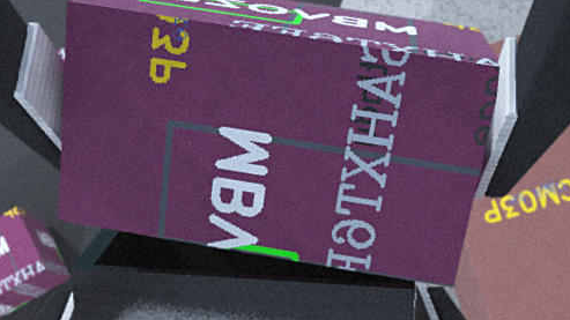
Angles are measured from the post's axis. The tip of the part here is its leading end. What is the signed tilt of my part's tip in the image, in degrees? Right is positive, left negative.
-7°
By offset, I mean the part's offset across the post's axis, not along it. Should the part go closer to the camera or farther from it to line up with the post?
Farther
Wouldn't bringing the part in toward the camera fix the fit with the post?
No
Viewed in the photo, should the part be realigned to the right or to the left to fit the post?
Left
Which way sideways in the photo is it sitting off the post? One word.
right
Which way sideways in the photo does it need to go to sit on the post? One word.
left
